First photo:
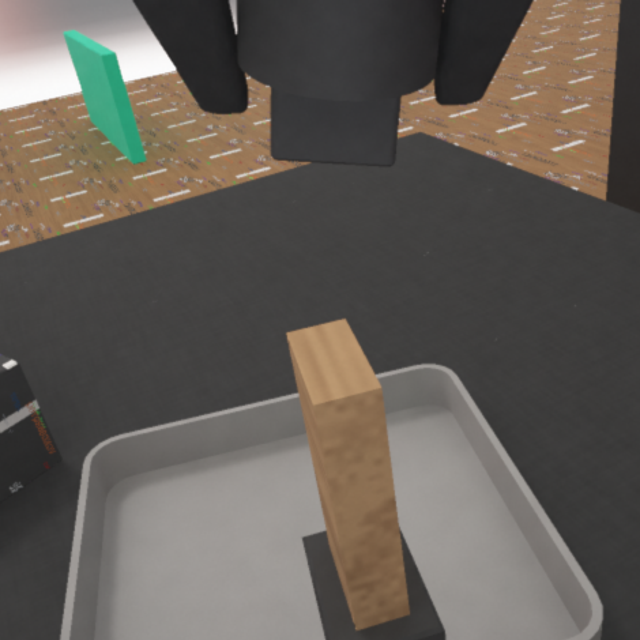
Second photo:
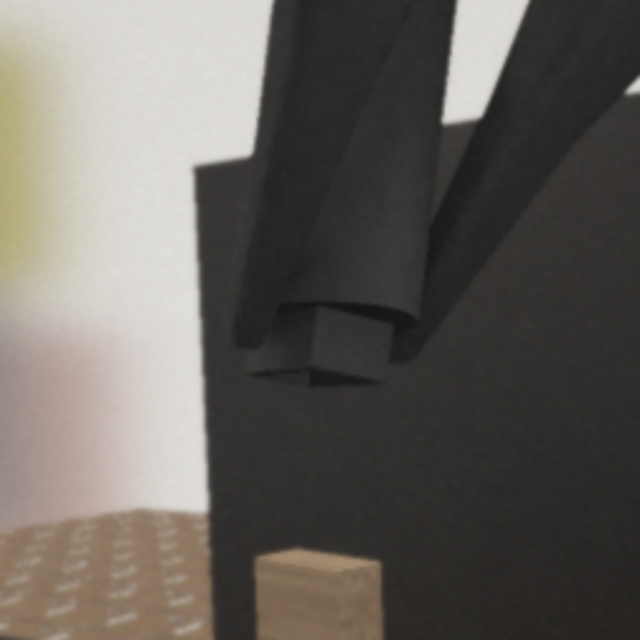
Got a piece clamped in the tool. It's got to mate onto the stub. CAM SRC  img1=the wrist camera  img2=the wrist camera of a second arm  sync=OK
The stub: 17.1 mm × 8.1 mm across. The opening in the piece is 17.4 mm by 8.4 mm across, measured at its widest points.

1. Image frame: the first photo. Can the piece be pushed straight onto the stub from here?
Not yet. Tilt the piece's top 11 degrees to the left, pivoting on its lower end. Turn it 14 degrees anticlockwise, as seen from its top. Shift the piece 4.2 mm to the left and 6.2 mm toward the viewer. Then guide it straight on.
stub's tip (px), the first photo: [330, 358]
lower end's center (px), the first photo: [333, 135]
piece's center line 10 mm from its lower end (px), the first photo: [338, 39]
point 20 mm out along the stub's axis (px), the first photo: [305, 205]
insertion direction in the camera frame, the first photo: [0.12, 0.83, 0.55]
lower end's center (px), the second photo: [312, 379]
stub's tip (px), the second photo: [316, 559]
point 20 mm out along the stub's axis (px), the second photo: [312, 416]
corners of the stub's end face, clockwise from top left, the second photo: [255, 557], [297, 549], [380, 562], [338, 571]
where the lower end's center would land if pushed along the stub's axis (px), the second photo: [317, 550]
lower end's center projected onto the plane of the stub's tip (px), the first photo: [359, 327]

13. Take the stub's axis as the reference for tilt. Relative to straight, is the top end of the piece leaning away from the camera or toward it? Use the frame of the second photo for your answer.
It leans 7 degrees away from the camera.

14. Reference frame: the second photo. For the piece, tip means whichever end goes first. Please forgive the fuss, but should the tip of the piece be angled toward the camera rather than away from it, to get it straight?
No

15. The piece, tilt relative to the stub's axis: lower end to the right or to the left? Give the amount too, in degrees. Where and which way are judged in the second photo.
9 degrees left

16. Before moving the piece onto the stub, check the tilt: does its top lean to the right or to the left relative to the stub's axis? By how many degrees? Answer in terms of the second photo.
9 degrees right
